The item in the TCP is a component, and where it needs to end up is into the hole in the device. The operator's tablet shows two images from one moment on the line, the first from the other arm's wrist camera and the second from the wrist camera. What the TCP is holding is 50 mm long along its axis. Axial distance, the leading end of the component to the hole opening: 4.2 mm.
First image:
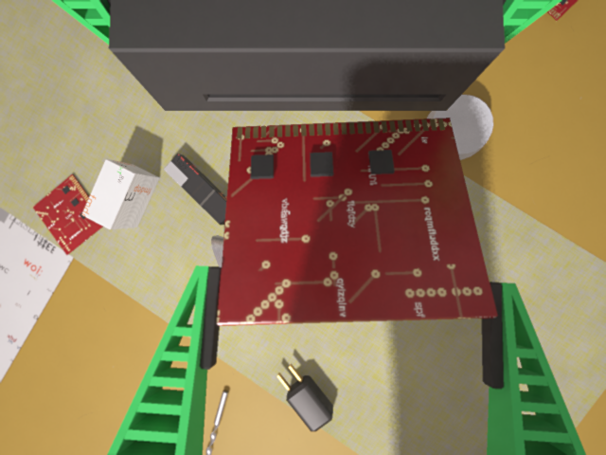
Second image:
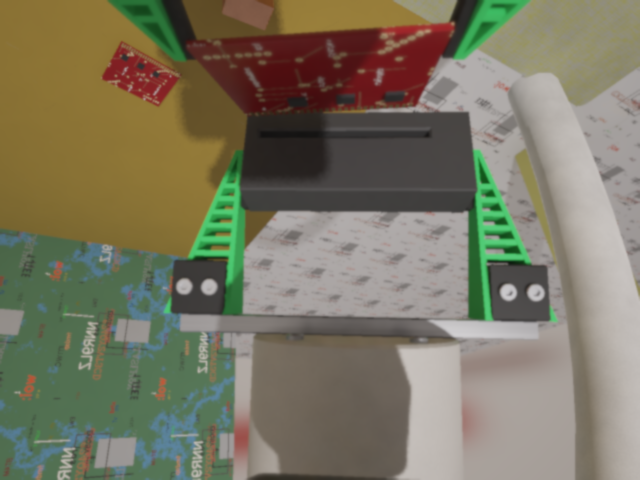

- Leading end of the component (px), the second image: (329, 109)
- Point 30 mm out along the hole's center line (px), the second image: (343, 64)
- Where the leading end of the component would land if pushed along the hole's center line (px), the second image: (330, 117)

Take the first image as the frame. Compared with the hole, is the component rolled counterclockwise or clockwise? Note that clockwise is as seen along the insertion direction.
Counterclockwise

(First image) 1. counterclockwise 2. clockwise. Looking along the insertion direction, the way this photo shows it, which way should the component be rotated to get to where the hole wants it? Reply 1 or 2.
2
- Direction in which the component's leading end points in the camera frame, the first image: [-0.02, -0.90, 0.44]
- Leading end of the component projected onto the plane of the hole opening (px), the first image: (339, 107)

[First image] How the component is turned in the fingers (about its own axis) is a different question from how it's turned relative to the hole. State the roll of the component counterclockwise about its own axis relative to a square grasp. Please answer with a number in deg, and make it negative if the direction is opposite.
1

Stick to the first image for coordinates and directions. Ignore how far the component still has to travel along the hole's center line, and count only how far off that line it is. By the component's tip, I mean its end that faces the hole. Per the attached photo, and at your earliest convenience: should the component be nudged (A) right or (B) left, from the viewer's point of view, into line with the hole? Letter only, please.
B

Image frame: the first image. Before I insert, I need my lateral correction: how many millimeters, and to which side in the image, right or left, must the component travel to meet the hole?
3.9 mm, left
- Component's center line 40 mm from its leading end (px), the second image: (320, 55)

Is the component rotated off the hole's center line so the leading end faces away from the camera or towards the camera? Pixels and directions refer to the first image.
Away
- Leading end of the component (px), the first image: (340, 123)
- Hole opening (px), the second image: (343, 133)

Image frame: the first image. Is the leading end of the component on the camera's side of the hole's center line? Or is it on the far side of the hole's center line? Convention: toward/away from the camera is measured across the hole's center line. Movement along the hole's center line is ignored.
Far side

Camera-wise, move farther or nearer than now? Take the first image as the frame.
Nearer

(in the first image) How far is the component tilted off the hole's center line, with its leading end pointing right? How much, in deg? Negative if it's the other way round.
-3
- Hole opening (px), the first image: (324, 97)
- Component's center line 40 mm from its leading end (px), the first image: (351, 274)
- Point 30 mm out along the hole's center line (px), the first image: (324, 223)
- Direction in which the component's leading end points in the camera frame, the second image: [0.08, -0.01, 1.00]
